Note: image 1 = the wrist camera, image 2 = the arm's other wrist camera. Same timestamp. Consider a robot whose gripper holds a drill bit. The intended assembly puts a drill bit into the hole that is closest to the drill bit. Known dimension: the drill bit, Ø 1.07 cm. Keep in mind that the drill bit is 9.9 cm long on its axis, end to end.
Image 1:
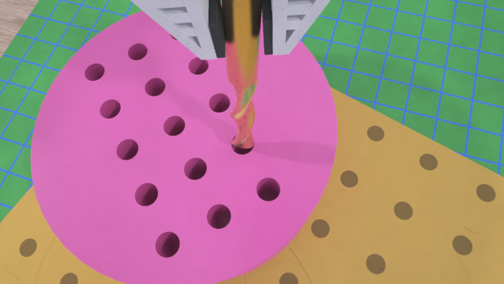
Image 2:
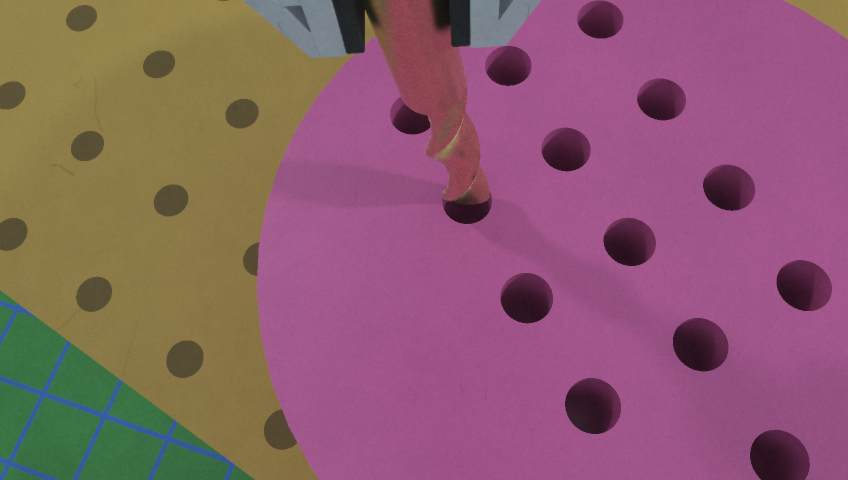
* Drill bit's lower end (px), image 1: [242, 143]
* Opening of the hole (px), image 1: [242, 143]
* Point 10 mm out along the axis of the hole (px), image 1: [240, 136]
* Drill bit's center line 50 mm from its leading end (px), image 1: [242, 84]
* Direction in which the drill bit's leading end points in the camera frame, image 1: [-0.02, 0.43, 0.90]
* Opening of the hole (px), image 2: [467, 200]
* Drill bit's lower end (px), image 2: [466, 194]
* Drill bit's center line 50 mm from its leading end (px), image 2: [437, 99]
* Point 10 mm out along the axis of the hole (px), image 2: [466, 182]
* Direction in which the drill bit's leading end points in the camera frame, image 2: [0.15, 0.25, 0.96]
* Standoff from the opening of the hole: 2.0 mm
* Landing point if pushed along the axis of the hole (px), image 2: [466, 197]
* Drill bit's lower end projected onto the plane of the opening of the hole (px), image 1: [242, 145]

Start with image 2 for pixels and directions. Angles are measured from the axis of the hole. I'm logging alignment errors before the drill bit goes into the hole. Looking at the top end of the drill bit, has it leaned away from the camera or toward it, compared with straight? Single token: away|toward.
toward

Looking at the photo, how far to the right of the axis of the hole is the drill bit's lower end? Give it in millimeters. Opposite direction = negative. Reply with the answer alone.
-0.2

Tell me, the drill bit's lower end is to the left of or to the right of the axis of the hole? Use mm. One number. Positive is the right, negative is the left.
-0.2

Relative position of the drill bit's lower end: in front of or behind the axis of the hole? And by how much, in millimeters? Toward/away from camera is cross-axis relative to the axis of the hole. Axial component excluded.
Behind, 0.8 mm

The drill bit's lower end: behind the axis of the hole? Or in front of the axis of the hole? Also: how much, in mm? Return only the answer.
Behind, 0.8 mm

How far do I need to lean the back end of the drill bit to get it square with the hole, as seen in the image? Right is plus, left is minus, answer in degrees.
5°

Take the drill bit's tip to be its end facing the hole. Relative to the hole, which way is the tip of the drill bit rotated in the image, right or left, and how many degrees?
Right, 5 degrees

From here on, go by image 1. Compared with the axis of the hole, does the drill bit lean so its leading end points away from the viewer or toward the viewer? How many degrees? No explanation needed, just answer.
Toward, 4 degrees
